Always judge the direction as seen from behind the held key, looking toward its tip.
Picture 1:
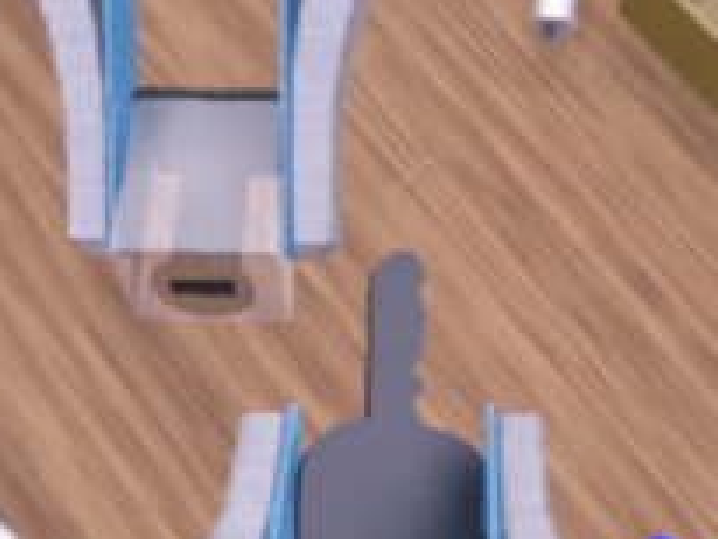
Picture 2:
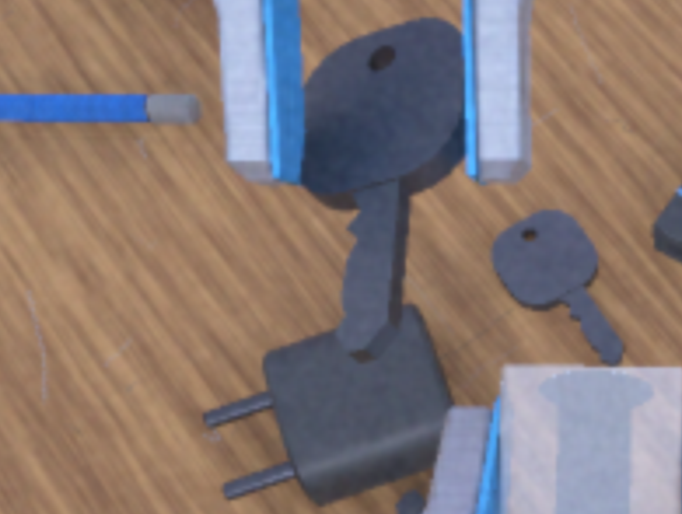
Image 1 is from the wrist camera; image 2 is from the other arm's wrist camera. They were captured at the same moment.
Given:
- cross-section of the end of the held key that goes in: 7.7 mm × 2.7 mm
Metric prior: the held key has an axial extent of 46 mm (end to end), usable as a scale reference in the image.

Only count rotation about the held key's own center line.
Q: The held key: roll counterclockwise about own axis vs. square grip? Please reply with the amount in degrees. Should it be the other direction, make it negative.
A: -21
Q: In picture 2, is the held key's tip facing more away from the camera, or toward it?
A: Toward
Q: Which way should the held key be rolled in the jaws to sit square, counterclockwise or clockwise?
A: Counterclockwise
